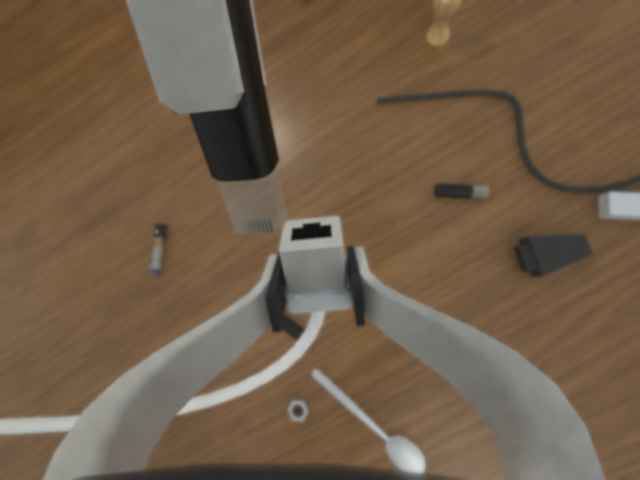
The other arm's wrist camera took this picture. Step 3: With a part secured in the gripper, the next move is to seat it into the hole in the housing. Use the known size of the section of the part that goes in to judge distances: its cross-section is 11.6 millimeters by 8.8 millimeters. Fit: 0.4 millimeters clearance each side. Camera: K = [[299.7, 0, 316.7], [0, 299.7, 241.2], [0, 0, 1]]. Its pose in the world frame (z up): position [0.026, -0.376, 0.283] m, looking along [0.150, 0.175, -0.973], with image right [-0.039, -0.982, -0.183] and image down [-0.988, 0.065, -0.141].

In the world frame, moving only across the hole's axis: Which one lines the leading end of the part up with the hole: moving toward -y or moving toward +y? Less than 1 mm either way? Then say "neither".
-y
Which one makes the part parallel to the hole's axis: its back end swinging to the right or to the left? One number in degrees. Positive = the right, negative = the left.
1
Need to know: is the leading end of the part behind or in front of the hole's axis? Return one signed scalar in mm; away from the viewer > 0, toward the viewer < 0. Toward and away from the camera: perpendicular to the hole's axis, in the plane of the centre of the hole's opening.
-12
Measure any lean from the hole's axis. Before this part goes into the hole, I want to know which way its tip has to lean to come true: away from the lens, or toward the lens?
Toward the lens
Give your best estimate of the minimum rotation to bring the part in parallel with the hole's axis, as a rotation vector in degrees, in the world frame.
[0, 4, 0]
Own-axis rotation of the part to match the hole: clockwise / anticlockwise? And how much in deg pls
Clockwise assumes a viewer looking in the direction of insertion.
anticlockwise, 8°
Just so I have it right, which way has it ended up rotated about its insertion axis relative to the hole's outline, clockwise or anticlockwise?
Clockwise
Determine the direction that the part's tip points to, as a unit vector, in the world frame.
[-0.69, 0.04, -0.72]
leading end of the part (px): [262, 226]
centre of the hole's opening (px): [311, 232]
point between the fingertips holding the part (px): [225, 103]
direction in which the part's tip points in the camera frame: [0.12, 0.79, 0.60]
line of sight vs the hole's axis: 59°
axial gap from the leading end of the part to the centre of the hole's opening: 12 mm
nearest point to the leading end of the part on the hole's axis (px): [306, 197]
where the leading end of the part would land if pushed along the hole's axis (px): [271, 263]
